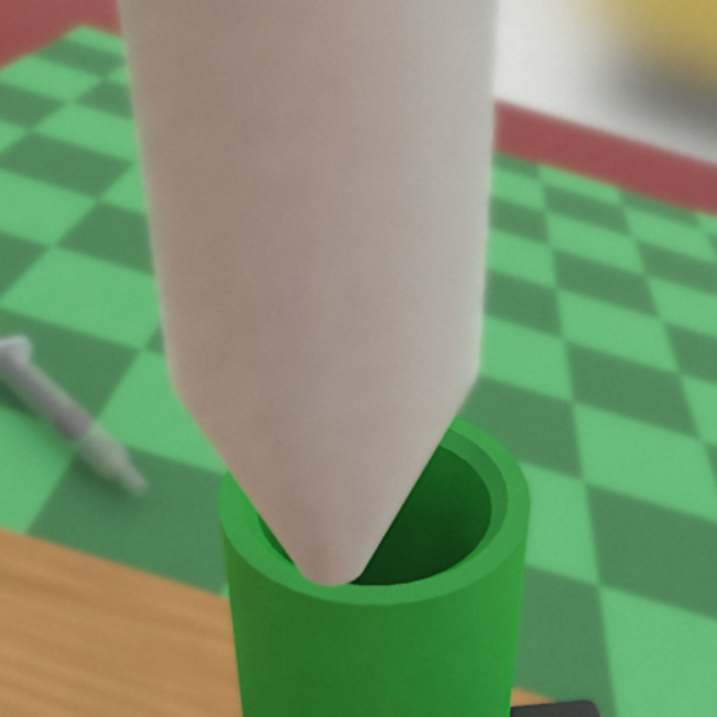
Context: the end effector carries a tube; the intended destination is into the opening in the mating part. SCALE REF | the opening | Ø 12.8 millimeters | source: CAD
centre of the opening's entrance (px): (373, 490)
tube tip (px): (331, 561)
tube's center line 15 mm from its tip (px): (320, 264)
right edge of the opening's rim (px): (491, 488)
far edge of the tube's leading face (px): (332, 538)
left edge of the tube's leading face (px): (298, 562)
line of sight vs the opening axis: 50°
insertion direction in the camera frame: [0.02, 0.85, 0.53]
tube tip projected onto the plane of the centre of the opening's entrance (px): (333, 606)
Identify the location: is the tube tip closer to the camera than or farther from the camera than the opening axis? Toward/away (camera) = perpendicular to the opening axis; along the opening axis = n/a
closer
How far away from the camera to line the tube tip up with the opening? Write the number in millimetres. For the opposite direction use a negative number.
+8.5
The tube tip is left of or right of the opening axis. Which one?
left
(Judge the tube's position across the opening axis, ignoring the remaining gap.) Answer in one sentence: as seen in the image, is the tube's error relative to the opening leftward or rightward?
Its error is leftward.
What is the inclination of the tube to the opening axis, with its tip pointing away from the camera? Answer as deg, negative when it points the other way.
0
